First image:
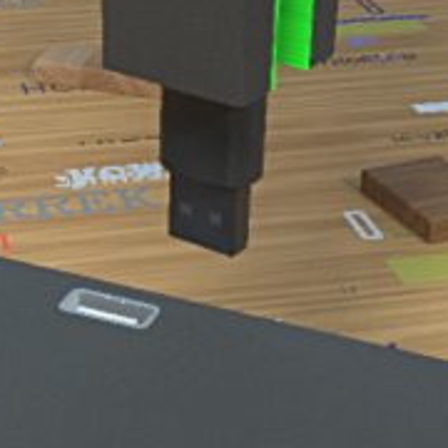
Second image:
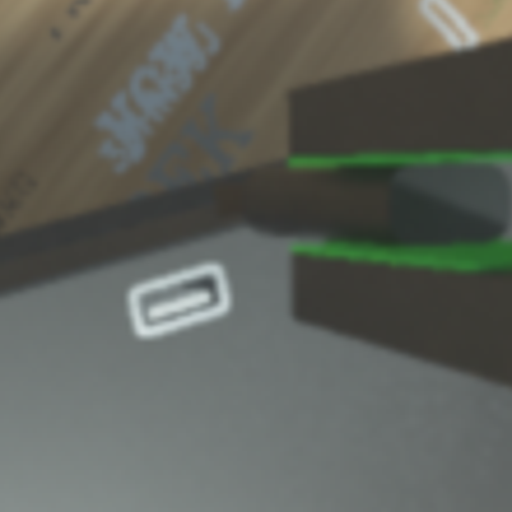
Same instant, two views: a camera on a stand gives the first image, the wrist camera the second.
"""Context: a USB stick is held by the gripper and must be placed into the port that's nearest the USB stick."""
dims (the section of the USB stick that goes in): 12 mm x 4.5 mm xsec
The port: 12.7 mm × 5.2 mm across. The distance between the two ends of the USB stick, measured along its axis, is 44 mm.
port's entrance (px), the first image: (109, 308)
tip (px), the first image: (207, 241)
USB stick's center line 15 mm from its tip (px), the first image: (211, 152)
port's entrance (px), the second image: (180, 299)
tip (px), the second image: (253, 198)
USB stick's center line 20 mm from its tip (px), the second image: (329, 200)
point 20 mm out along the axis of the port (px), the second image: (244, 314)
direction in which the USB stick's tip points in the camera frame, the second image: [-0.37, 0.00, 0.93]
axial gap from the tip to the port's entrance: 0.78 cm
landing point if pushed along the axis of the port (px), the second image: (228, 197)
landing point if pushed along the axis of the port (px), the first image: (205, 286)

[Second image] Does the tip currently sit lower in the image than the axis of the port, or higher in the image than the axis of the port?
higher

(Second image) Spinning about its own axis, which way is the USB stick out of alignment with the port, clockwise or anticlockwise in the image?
It's out clockwise.

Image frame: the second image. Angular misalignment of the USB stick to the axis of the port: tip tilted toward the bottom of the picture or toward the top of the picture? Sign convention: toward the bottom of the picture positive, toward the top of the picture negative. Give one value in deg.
0

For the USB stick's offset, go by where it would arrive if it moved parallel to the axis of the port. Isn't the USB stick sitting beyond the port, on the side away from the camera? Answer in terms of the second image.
Yes

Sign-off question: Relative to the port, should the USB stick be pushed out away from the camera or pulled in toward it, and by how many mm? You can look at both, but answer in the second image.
In toward the camera, 5.6 mm

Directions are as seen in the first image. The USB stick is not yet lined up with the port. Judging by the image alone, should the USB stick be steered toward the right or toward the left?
Toward the left

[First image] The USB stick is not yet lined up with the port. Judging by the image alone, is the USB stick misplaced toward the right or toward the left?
Toward the right
